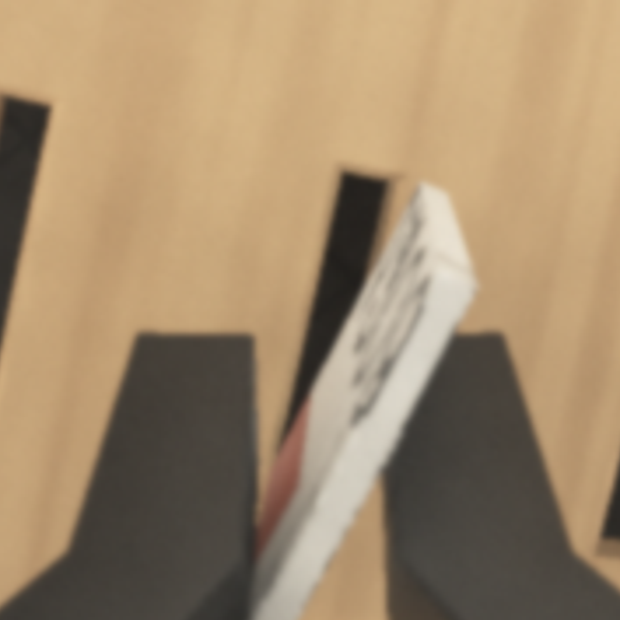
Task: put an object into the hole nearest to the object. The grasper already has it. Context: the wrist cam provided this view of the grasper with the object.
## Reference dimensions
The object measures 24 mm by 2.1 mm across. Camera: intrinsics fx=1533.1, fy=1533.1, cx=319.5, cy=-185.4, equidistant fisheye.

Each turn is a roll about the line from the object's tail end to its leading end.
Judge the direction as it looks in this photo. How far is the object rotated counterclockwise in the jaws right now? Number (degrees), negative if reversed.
-26
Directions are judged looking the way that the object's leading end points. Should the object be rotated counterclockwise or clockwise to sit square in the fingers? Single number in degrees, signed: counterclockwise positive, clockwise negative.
26
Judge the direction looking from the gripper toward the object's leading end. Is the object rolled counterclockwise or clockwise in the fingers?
clockwise
